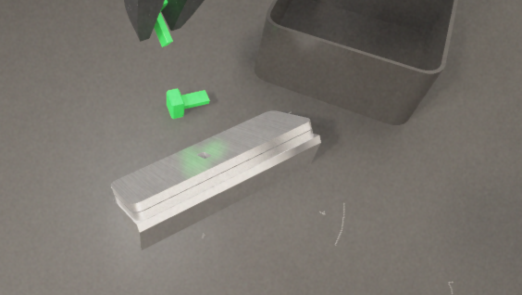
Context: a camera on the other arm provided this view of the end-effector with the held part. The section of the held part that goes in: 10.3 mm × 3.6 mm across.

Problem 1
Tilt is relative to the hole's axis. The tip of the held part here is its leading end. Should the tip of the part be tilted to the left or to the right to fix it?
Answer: The tip should be tilted to the left.
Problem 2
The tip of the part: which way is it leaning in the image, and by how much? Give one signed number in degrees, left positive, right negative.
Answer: -7°
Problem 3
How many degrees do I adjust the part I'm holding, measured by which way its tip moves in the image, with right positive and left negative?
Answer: -7°
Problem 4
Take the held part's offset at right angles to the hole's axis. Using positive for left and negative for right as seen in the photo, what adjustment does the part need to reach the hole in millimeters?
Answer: -1.9 mm
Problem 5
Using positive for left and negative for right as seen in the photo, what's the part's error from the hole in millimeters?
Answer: +1.9 mm
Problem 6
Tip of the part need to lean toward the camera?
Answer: No
